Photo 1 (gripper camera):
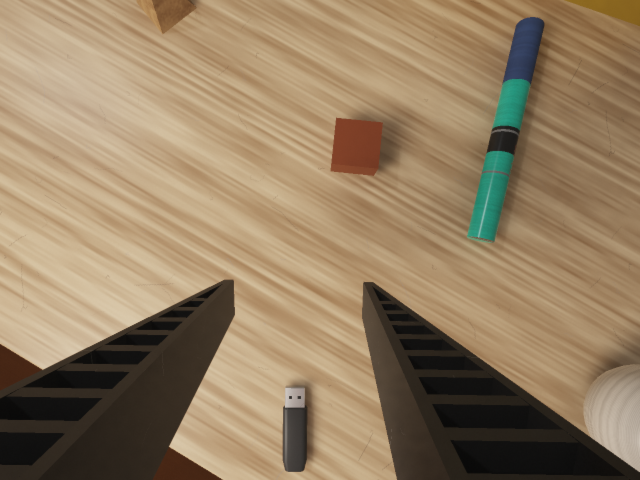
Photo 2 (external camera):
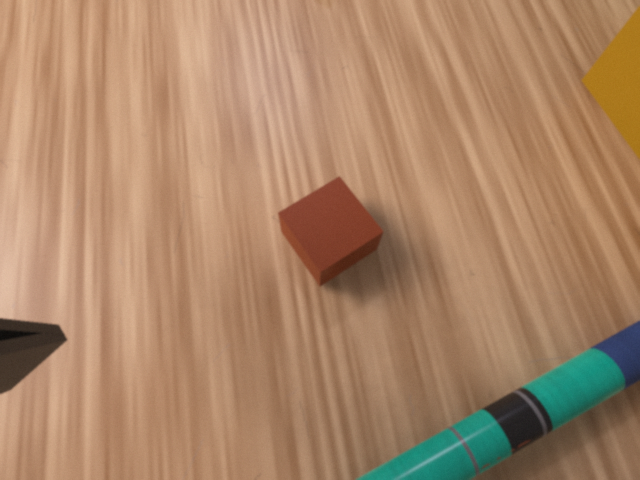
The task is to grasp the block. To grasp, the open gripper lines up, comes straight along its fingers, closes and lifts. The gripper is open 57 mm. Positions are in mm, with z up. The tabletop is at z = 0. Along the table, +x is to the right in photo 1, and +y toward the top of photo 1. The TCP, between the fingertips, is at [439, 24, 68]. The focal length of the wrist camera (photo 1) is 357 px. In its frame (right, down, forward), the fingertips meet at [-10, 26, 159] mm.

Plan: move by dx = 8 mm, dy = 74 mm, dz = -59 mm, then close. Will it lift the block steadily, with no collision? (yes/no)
no

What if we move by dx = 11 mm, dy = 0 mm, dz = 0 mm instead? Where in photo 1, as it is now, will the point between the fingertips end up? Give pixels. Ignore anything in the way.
[322, 298]

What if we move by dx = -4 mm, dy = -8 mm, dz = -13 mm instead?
[291, 311]
